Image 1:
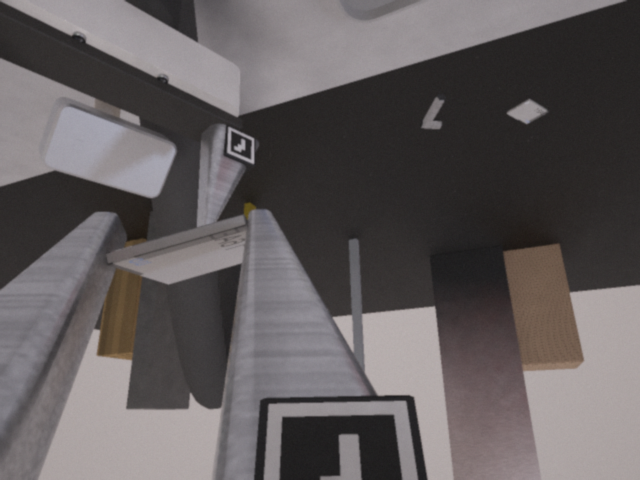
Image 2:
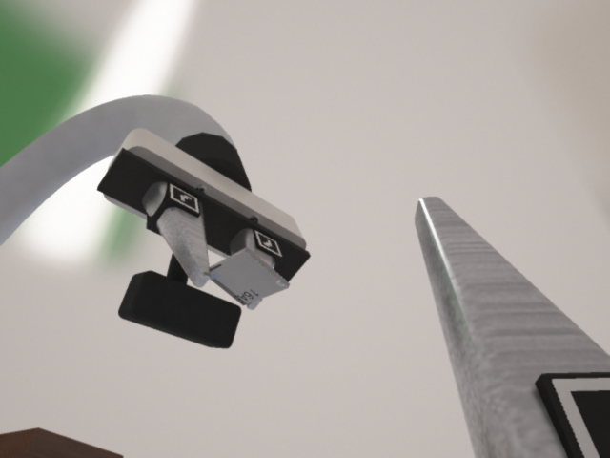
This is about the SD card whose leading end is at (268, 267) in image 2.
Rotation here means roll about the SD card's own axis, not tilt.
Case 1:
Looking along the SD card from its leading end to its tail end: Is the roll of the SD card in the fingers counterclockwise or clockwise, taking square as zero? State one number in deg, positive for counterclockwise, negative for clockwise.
-15

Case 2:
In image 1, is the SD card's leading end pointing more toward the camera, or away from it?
away
